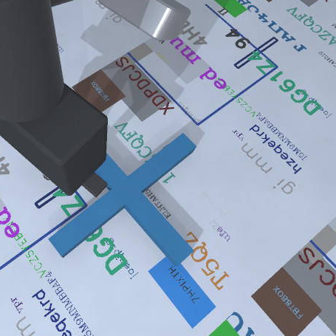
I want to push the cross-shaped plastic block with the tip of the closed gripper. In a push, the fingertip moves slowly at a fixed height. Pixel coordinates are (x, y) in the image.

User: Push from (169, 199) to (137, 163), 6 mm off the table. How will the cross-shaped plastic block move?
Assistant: It slides, and turns counterclockwise by about 25° (seen from above).
